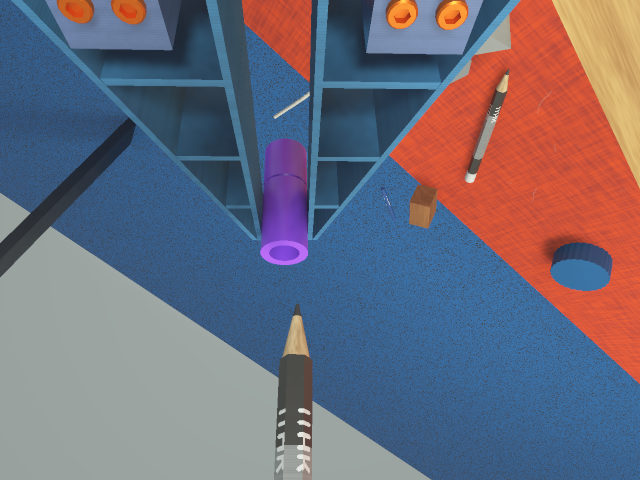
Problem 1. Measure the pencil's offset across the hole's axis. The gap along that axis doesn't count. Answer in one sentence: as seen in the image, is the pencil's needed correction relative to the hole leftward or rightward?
Its needed correction is leftward.
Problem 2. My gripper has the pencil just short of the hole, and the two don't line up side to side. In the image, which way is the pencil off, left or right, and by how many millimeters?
Right, 4.3 mm
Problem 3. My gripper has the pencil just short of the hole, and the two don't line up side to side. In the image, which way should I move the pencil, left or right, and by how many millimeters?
Left, 4.3 mm
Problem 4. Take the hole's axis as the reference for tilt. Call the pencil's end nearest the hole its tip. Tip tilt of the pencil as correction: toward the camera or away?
As correction, the tip should be tilted 3° toward the camera.
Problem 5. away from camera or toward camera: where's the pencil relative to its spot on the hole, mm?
toward camera, 1.7 mm
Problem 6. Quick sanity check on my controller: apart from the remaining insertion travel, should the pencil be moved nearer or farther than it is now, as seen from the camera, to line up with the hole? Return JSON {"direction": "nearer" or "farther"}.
{"direction": "farther"}
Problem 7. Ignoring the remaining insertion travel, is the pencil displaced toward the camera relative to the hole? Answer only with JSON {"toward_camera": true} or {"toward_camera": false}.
{"toward_camera": true}
